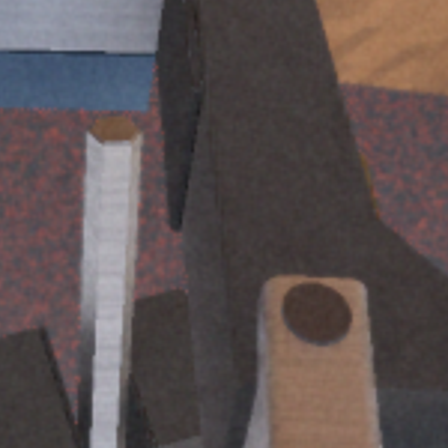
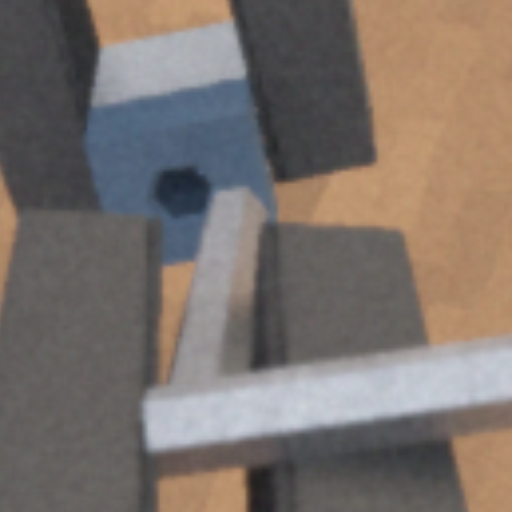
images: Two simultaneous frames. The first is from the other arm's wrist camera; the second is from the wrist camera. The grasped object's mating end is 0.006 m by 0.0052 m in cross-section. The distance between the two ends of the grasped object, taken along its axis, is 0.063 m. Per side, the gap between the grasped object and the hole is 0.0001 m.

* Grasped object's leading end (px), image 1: (114, 129)
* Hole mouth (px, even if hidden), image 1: (64, 52)
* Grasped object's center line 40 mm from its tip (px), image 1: (102, 411)
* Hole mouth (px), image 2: (182, 195)
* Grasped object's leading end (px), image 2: (236, 215)
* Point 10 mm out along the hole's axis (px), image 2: (178, 245)
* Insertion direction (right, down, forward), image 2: [0.07, -0.46, 0.88]
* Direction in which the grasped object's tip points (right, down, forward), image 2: [0.11, -0.20, 0.97]
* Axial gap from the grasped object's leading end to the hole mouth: 9.8 mm
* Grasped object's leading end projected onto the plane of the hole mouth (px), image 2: (237, 167)
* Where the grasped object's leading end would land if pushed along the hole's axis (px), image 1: (122, 68)
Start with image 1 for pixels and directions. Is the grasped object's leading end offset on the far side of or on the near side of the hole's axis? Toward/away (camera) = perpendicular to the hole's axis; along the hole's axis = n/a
Near side
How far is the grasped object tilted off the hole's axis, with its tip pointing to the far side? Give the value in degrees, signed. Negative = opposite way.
15
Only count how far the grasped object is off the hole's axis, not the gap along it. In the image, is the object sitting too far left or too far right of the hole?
Right
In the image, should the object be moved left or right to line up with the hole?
Left
